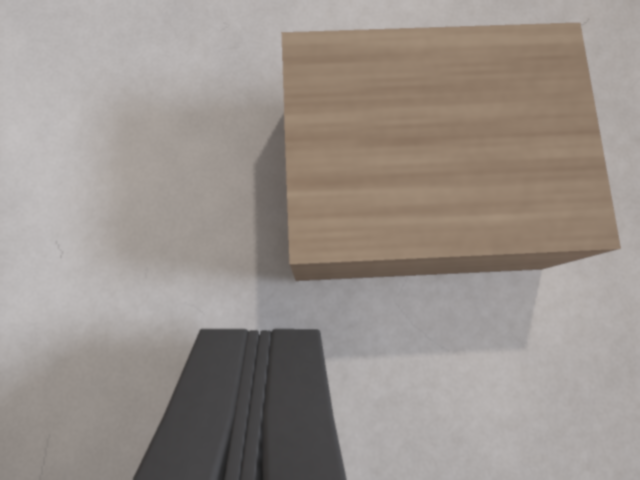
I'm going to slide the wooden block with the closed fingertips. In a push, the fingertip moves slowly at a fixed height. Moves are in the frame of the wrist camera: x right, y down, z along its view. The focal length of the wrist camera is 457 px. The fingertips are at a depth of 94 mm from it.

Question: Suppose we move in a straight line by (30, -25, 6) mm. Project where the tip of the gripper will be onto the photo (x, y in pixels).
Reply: (404, 244)

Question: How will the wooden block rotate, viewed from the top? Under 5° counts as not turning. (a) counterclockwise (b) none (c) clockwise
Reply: b

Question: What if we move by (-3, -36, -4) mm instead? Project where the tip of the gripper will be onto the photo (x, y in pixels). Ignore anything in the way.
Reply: (246, 192)
